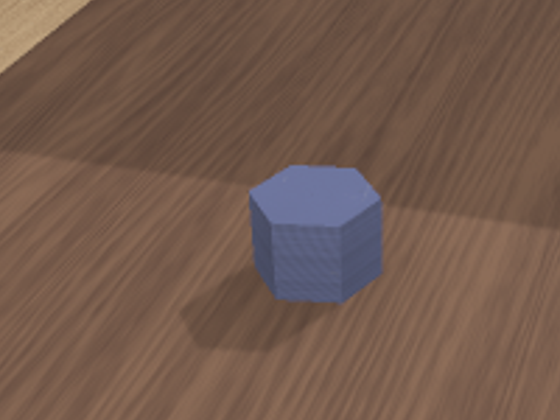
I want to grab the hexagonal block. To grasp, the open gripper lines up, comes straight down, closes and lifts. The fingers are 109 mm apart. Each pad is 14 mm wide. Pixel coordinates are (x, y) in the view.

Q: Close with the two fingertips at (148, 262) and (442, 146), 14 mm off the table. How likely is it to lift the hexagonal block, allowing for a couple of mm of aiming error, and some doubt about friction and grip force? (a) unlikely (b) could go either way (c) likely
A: b
